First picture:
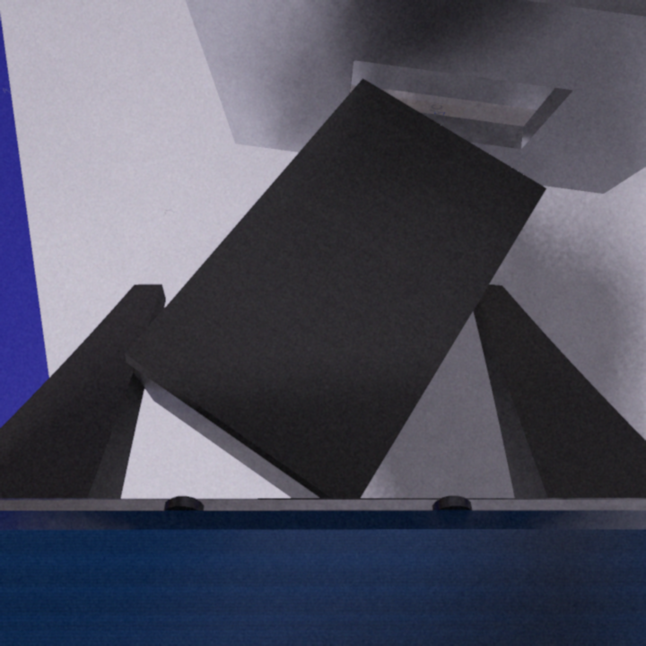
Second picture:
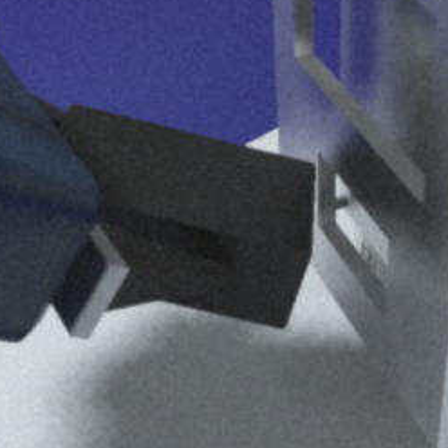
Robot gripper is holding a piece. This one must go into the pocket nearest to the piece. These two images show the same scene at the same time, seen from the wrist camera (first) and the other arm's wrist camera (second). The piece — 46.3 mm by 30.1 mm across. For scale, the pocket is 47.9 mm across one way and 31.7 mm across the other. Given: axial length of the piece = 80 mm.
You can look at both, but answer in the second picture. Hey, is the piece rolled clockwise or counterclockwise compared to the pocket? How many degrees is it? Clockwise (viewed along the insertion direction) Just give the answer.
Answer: 0 degrees
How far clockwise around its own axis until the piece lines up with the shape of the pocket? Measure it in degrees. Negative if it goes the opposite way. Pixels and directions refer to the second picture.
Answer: 0
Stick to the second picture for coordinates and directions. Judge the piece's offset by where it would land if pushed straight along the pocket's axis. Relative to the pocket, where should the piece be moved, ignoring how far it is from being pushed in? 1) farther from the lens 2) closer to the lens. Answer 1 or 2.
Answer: 2
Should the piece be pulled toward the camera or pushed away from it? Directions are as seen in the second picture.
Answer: pulled
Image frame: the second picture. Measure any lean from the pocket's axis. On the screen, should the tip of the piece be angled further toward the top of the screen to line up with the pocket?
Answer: Yes
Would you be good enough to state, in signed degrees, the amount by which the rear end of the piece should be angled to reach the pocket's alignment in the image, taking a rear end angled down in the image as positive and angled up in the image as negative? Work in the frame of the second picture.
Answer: +30°
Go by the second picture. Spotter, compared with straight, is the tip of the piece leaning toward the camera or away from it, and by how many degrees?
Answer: Toward the camera, 8°
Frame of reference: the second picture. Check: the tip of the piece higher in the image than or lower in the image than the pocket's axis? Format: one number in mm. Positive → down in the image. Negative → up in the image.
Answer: -1.0
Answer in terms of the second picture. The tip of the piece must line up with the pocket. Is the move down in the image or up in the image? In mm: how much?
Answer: down, 1.0 mm
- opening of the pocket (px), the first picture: (446, 109)
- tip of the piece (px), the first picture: (434, 171)
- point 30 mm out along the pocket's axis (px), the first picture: (432, 229)
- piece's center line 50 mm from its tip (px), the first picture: (320, 330)
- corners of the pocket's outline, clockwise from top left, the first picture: (353, 60), (573, 90), (521, 149), (345, 125)
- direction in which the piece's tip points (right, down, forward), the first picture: [0.55, -0.76, 0.36]
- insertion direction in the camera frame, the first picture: [0.14, -0.99, 0.10]
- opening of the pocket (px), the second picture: (350, 232)
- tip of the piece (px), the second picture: (302, 244)
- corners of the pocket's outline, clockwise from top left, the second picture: (317, 150), (388, 240), (384, 319), (318, 226)
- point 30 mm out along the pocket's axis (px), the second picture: (261, 260)
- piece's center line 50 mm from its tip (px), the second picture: (142, 205)
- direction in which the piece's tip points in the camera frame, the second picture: [0.97, 0.24, 0.09]
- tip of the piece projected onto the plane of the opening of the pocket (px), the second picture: (348, 229)
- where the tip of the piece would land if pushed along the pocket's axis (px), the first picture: (441, 108)
